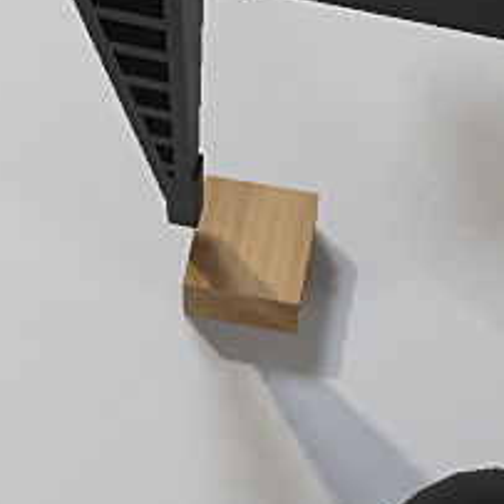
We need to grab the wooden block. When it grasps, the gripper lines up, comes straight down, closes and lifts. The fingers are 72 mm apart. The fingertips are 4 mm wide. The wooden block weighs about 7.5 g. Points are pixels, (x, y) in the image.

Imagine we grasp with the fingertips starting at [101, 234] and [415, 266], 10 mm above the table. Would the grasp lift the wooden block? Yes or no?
Yes
